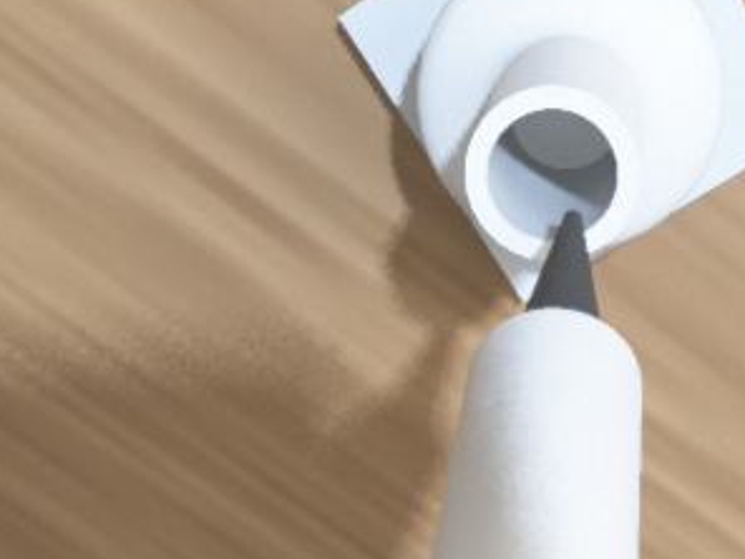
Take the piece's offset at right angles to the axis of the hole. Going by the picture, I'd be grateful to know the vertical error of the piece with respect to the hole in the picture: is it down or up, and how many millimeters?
Down, 3.6 mm

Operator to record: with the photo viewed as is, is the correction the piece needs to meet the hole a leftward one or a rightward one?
Leftward

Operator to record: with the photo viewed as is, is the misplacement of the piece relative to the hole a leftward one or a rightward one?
Rightward

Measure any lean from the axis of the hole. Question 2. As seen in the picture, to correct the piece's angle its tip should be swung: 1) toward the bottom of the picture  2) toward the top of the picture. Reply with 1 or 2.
1

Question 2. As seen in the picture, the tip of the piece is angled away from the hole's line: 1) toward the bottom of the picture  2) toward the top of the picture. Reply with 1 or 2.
2

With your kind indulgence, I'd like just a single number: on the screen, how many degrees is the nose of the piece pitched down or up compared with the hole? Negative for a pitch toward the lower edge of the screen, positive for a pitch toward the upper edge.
+10°
